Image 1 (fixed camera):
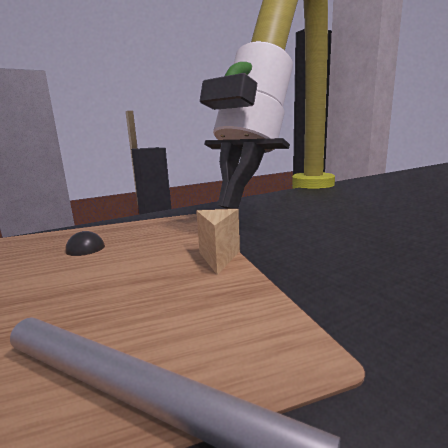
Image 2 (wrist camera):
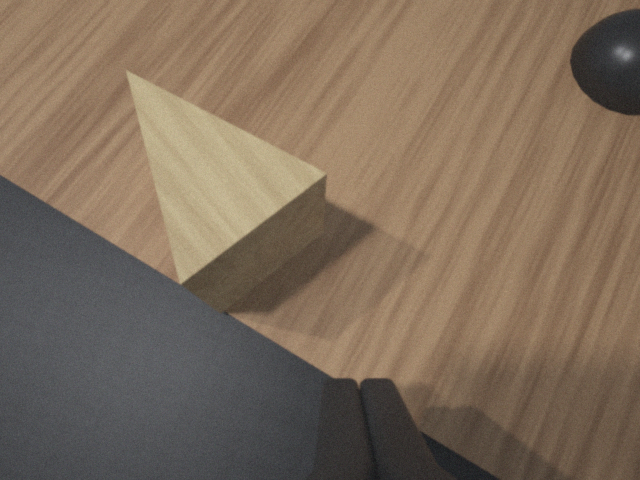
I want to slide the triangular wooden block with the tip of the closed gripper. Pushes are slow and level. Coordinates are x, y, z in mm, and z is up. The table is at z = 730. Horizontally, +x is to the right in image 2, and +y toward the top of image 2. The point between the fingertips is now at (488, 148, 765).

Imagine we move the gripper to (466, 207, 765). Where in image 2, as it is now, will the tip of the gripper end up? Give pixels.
(265, 175)

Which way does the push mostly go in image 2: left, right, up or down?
up

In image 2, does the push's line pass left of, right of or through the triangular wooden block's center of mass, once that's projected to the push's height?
Right of it

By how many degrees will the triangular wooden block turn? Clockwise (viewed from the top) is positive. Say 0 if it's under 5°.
-35
